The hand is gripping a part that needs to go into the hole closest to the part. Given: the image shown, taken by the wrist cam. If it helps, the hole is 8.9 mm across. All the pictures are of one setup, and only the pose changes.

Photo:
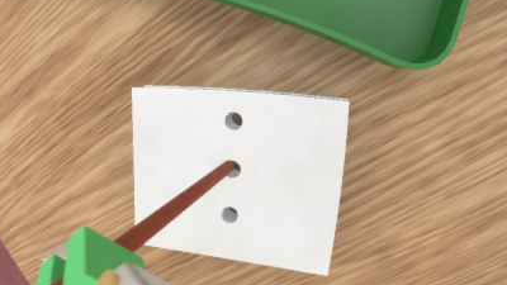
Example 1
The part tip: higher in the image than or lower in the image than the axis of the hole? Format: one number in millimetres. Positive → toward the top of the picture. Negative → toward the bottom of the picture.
+1.5
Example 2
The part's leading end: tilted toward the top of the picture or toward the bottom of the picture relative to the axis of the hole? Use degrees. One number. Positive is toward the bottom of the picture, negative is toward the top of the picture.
+1
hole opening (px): [232, 169]
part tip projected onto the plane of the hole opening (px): [229, 165]

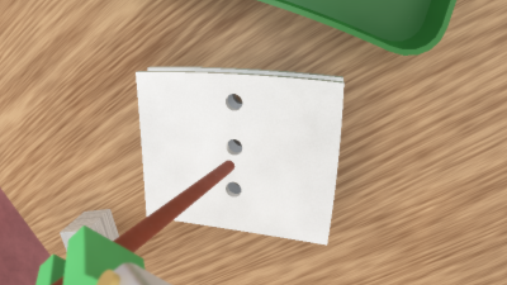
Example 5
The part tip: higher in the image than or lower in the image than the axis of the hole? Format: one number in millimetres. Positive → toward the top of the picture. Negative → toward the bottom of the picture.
-4.4
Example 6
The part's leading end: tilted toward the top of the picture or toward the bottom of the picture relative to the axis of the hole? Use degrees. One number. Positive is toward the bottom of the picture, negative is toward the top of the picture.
+9
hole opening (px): [234, 147]
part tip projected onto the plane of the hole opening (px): [236, 155]

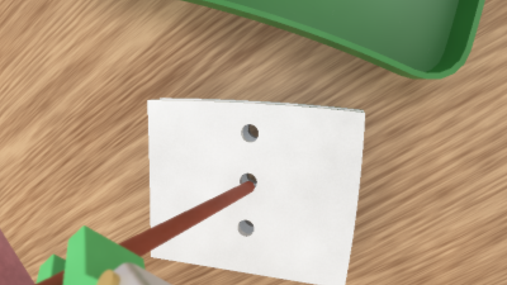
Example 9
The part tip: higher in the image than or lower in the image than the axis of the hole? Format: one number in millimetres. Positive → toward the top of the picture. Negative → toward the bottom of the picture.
-2.3
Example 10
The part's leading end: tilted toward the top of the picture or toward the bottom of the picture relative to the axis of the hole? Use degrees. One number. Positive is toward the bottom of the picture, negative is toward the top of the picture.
+4
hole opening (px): [248, 181]
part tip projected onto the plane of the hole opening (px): [249, 186]

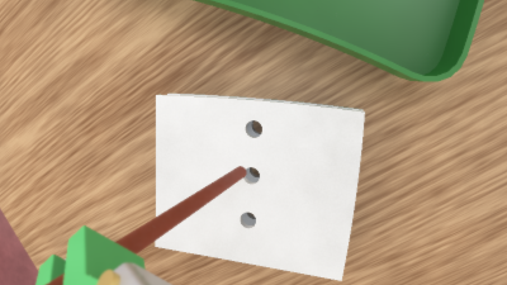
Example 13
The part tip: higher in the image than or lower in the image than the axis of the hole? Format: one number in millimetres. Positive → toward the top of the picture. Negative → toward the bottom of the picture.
+3.5
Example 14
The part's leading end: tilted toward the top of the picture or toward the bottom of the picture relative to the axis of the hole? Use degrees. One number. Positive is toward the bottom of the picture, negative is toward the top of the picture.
+1
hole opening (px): [251, 175]
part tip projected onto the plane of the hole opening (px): [245, 168]

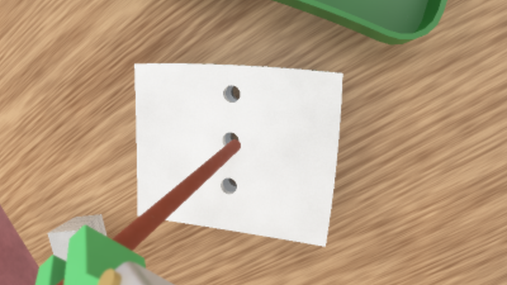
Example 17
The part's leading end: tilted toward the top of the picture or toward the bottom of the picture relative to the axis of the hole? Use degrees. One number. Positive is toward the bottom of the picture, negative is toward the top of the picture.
-3
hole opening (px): [230, 140]
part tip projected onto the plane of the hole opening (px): [239, 142]

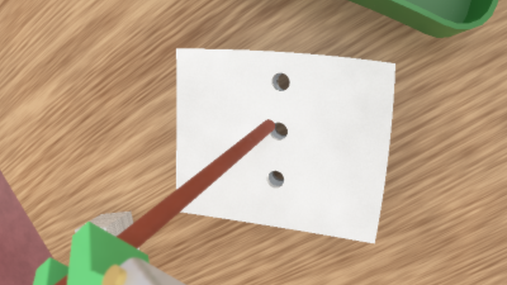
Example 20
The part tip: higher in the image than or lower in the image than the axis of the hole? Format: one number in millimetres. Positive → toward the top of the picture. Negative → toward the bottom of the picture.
+3.4
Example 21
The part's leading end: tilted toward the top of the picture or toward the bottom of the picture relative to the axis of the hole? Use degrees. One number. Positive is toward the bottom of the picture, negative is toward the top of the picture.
-9
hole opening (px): [278, 131]
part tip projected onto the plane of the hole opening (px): [272, 123]

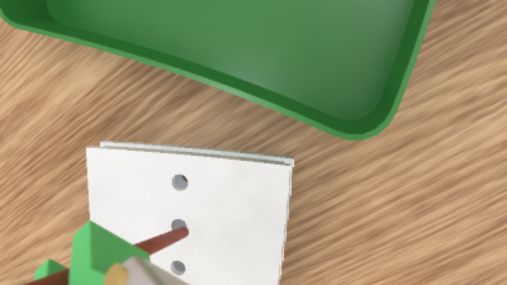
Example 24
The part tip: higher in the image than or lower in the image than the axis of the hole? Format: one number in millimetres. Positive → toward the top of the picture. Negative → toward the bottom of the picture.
-1.9
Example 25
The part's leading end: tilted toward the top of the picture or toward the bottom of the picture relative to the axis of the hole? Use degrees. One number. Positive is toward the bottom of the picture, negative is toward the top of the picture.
+18
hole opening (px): [179, 226]
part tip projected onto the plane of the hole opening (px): [184, 231]

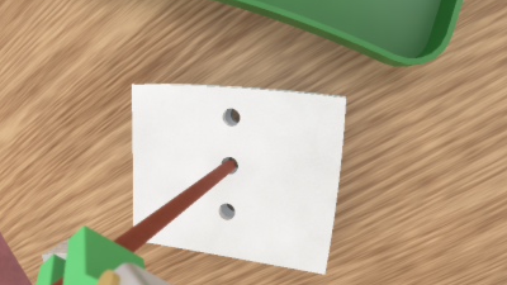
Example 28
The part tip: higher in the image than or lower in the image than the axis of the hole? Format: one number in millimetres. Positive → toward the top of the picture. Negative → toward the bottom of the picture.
0.0
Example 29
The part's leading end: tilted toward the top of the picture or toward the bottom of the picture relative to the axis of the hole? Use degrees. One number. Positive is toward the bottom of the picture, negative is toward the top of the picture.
0
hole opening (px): [229, 165]
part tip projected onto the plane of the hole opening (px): [229, 165]
